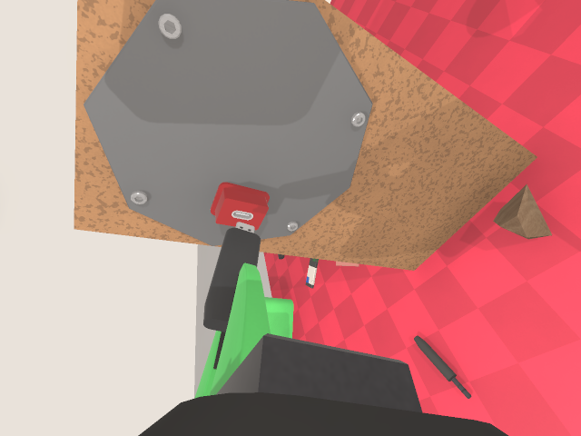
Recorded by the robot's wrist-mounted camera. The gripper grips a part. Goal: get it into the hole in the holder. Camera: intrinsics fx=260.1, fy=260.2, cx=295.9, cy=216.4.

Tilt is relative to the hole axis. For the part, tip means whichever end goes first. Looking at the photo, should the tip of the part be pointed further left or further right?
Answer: It should be pointed further left.
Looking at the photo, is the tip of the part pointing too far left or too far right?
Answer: It's pointing too far right.
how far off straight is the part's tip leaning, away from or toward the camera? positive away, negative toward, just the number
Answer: +2°
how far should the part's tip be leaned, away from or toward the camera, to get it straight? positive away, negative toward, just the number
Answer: -2°
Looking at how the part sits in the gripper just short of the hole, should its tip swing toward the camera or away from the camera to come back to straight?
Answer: Its tip should swing 2° toward the camera.
